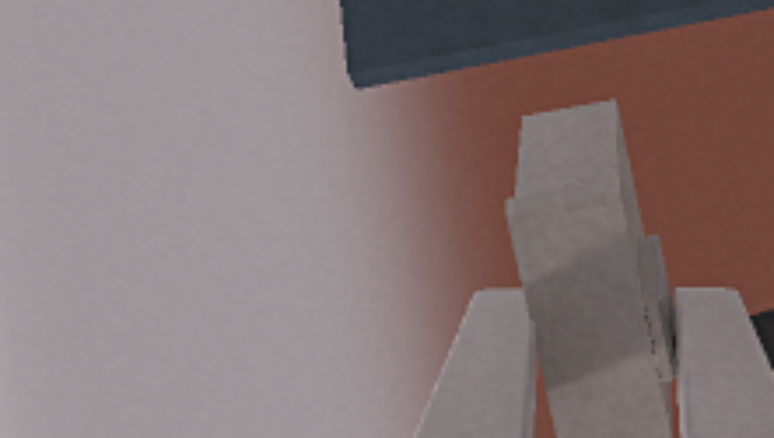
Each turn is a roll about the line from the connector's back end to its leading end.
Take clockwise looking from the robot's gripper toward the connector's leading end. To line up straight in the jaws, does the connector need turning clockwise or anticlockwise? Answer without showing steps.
clockwise
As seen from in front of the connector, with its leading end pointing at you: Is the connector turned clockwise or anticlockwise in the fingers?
clockwise
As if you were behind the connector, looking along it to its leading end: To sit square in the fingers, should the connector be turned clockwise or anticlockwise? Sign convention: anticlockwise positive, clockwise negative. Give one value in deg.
-11
